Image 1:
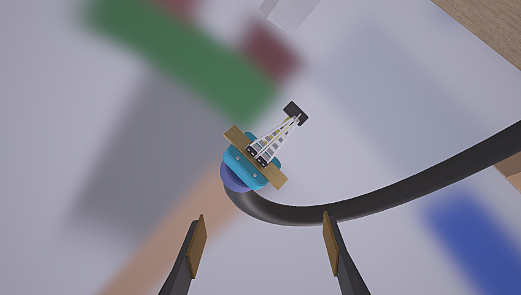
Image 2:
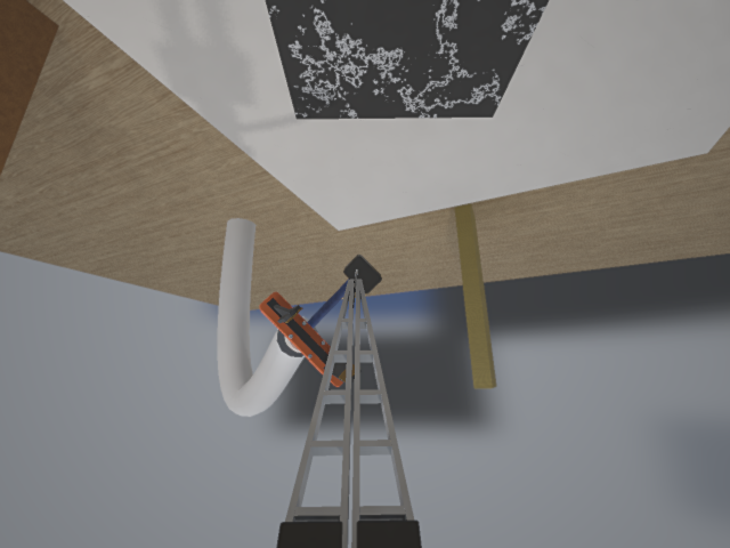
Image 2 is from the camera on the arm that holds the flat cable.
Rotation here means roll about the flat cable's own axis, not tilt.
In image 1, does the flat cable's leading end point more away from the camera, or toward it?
Toward
